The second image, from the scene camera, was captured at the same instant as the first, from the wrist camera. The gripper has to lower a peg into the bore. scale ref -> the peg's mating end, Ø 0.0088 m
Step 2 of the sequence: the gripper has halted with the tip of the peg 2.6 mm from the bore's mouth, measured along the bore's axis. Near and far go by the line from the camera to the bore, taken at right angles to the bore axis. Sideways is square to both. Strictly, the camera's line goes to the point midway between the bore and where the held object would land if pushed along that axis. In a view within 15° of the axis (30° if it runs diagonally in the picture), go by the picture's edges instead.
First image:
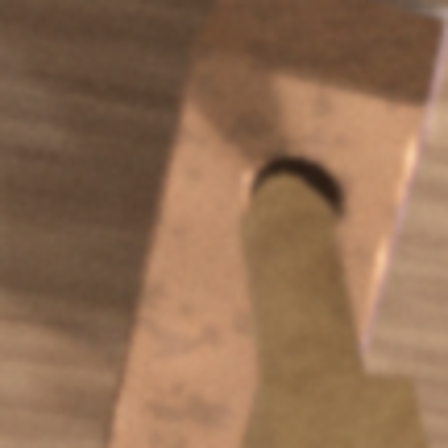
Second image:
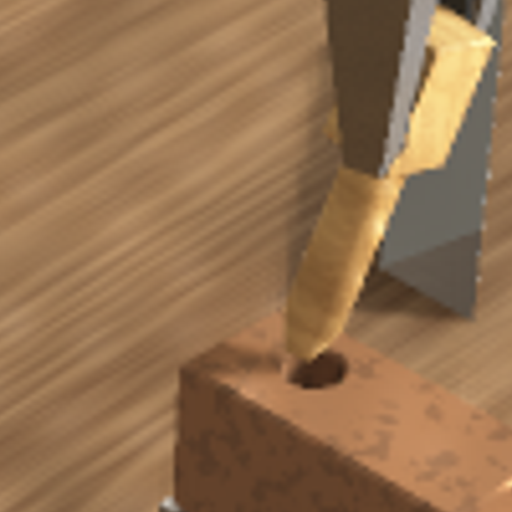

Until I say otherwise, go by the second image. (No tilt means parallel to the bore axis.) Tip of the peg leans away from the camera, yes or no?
No
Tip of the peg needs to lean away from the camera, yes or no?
Yes
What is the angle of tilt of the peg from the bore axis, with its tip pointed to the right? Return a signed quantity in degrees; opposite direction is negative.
-16
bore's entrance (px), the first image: (294, 198)
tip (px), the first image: (282, 194)
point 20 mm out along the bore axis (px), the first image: (259, 296)
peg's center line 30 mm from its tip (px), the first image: (317, 403)
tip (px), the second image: (299, 350)
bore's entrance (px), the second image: (312, 367)
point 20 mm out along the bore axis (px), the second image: (320, 248)
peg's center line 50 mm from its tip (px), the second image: (426, 41)
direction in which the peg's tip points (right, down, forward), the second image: [-0.26, 0.81, 0.53]
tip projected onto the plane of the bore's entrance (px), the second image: (298, 366)
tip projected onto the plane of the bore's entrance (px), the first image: (286, 182)
